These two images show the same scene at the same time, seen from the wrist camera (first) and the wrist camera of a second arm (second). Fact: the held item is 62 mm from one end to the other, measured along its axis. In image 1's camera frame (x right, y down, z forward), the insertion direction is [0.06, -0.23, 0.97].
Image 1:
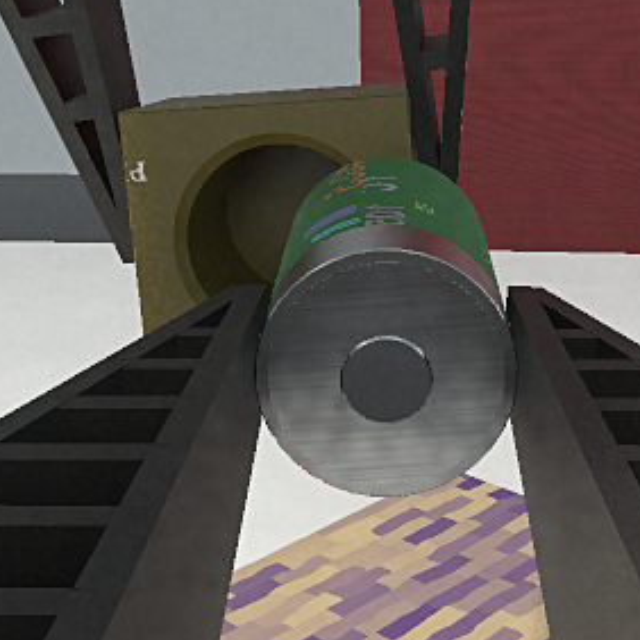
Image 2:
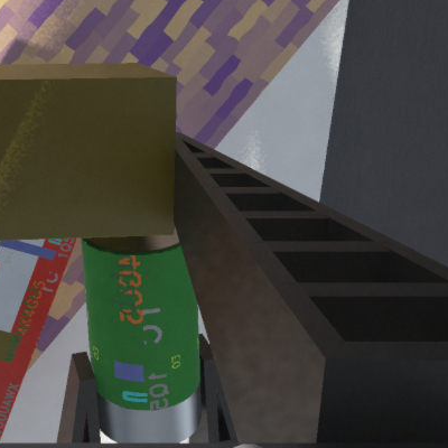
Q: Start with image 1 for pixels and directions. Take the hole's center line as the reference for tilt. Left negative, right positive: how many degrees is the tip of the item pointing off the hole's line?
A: -4°

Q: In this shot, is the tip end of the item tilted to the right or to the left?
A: It's tilted to the left.

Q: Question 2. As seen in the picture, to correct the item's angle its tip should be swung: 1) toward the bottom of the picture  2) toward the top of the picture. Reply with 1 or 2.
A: 1

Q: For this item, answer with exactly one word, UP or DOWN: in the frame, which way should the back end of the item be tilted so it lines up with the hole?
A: UP

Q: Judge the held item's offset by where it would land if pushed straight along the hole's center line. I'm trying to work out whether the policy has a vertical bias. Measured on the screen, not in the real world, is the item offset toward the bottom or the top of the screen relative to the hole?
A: Bottom

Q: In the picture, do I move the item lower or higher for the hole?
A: Move it higher in the picture.

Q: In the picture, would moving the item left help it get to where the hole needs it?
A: Yes

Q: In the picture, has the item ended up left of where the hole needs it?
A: No
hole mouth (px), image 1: (281, 242)
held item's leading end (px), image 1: (387, 254)
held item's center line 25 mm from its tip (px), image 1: (386, 296)
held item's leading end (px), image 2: (137, 229)
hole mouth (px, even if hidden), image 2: (73, 211)
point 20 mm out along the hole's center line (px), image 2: (73, 278)
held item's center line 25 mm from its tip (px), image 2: (141, 307)
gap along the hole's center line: 7 mm
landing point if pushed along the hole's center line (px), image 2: (137, 207)
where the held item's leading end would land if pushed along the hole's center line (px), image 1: (390, 247)

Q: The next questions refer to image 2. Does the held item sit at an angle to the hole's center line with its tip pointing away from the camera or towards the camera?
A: towards

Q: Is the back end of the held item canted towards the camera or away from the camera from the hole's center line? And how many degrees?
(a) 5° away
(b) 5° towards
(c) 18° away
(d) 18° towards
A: a
